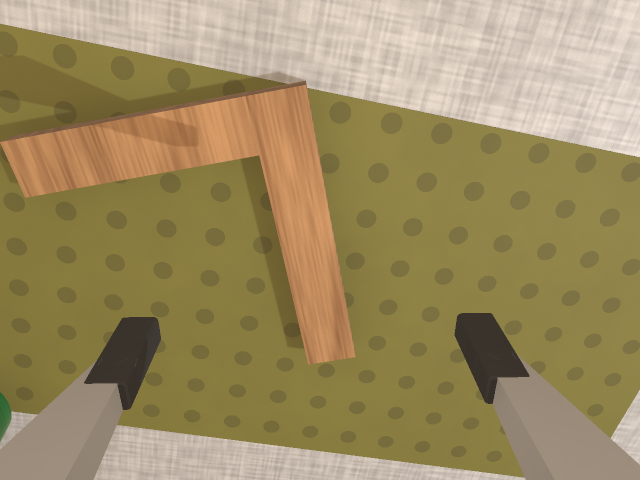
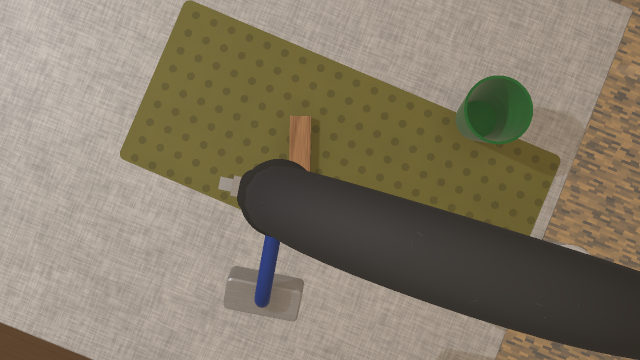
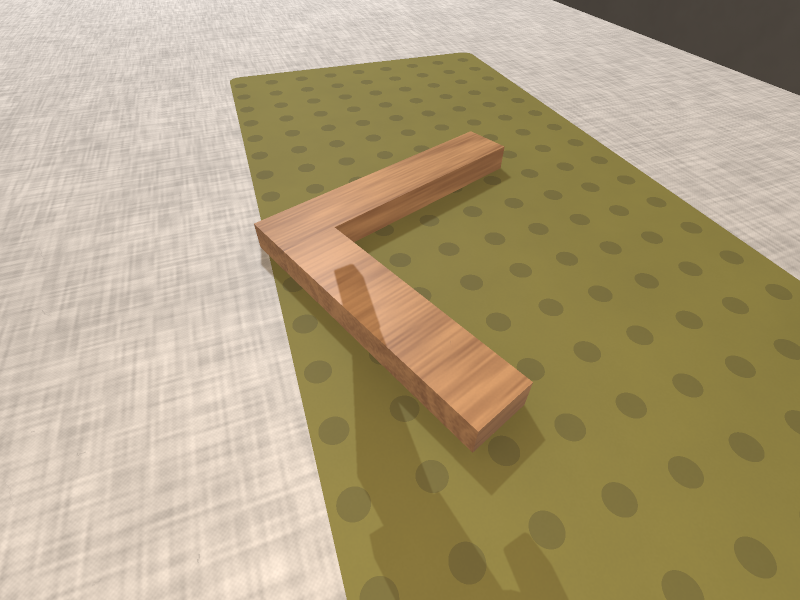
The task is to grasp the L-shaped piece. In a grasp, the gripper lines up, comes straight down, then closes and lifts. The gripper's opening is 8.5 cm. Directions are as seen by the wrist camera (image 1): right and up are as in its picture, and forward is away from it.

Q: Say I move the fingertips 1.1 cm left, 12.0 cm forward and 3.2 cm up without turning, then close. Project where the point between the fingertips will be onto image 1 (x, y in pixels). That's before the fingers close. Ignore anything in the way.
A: (292, 226)

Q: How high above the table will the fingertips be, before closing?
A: 0.7 cm

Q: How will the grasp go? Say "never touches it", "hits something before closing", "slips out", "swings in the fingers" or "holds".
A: holds

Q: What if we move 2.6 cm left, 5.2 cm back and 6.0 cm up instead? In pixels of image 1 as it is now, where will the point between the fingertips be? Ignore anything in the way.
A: (162, 50)

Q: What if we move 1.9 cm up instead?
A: (308, 260)

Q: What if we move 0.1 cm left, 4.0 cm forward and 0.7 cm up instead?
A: (309, 288)

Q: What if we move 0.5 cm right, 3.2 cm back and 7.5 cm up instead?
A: (328, 13)

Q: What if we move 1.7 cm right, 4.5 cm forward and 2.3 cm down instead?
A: (357, 365)

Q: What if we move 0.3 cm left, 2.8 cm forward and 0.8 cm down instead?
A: (301, 336)

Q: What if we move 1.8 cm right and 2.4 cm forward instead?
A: (364, 314)

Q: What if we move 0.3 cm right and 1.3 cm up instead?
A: (317, 281)
